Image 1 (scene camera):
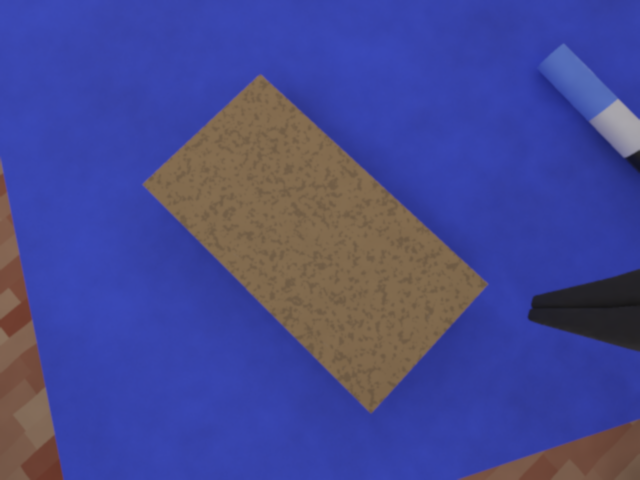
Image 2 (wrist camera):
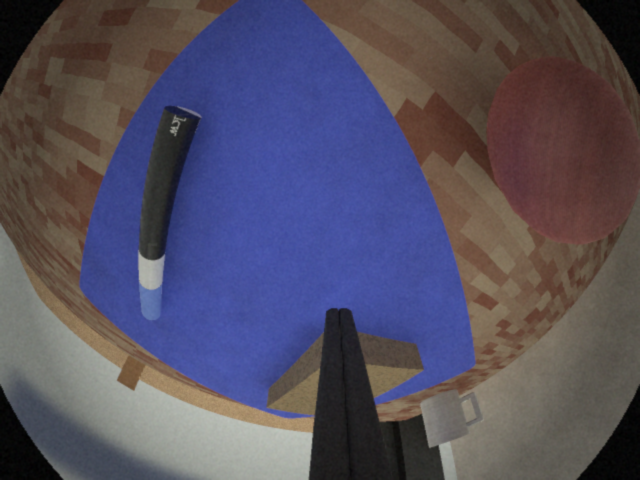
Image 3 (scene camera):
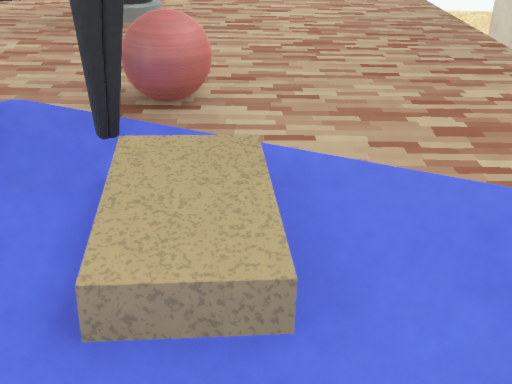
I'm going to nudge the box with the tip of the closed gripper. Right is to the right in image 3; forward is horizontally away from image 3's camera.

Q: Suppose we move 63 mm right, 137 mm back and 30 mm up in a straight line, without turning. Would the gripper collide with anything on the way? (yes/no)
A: yes
